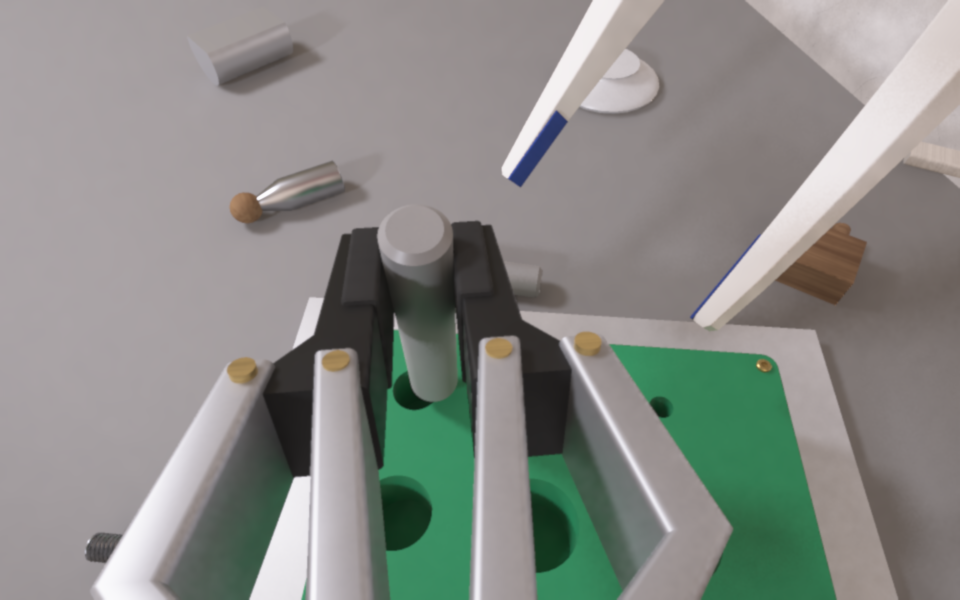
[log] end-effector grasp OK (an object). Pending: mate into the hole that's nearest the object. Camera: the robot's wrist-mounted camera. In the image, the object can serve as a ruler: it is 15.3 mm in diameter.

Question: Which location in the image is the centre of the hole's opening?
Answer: [415, 389]
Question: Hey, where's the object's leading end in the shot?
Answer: [434, 381]
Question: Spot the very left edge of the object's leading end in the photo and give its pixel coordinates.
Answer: [416, 384]
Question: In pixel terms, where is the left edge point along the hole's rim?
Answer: [392, 393]
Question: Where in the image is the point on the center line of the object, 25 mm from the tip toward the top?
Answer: [430, 350]
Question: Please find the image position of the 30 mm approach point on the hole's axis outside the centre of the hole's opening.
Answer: [406, 340]
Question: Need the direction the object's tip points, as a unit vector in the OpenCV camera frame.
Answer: [-0.02, 0.48, 0.88]
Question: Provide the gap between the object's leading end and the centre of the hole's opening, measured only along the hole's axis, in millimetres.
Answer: 4.6
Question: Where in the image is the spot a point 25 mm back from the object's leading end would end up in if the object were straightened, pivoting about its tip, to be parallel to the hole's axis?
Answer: [428, 339]
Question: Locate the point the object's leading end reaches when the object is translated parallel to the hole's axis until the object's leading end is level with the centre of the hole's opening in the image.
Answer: [435, 387]
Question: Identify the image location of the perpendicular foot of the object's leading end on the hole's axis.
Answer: [414, 382]
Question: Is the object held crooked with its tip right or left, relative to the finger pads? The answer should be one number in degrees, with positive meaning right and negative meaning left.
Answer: 0
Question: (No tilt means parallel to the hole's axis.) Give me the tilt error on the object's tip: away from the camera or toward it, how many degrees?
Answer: Away from the camera, 8°
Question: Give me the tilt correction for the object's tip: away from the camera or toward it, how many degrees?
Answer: Toward the camera, 8°
